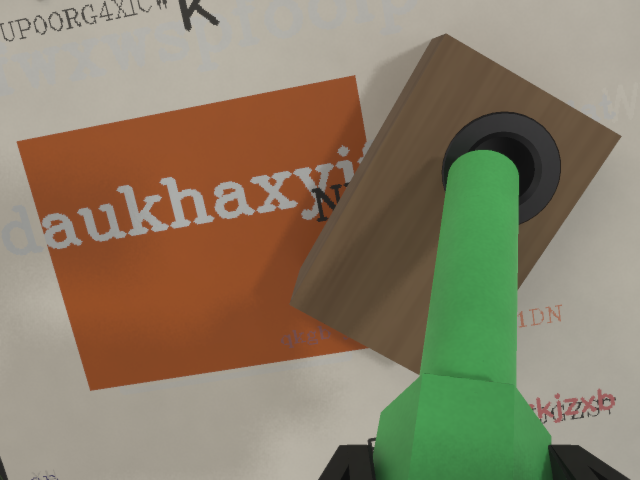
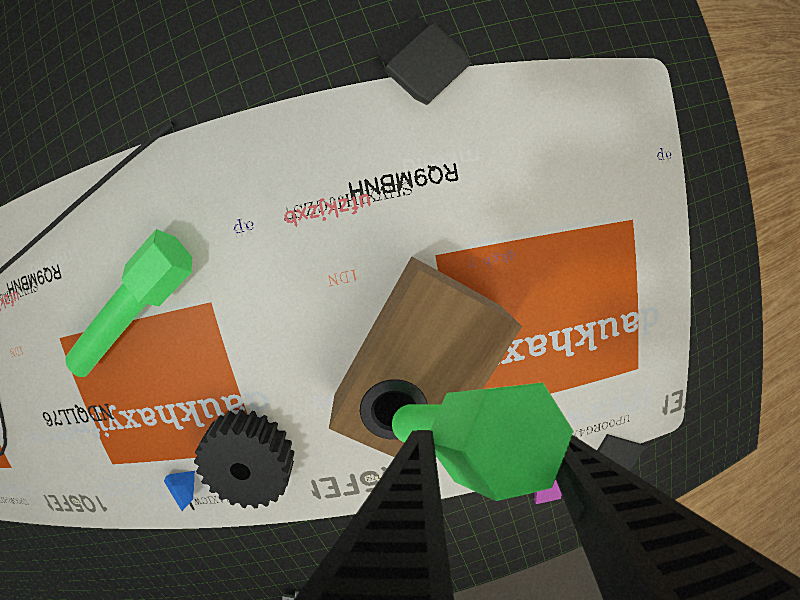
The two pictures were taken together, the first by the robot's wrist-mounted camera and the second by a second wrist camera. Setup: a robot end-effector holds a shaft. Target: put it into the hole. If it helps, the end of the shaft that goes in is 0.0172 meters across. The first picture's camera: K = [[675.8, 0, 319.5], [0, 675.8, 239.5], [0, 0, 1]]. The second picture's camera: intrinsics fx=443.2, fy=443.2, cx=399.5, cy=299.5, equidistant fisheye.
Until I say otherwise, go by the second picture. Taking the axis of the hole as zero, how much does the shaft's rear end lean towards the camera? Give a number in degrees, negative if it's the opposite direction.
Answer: 26
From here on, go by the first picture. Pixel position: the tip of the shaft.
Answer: (482, 178)
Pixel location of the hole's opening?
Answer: (501, 171)
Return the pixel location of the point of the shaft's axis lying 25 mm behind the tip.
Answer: (477, 245)
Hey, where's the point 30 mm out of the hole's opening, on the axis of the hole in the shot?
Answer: (528, 192)
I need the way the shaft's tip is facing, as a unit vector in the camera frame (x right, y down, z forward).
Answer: [0.22, -0.65, 0.72]
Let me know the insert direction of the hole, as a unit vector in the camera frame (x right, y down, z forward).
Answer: [0.06, -0.25, 0.97]
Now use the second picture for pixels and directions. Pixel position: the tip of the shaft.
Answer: (411, 424)
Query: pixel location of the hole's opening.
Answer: (394, 411)
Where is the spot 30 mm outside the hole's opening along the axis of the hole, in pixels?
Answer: (397, 447)
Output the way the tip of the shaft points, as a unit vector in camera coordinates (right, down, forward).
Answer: [-0.22, 0.23, 0.95]
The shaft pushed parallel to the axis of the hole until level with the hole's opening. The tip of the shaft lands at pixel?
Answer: (409, 410)
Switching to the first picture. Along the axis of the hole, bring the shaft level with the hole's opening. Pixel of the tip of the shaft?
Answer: (475, 171)
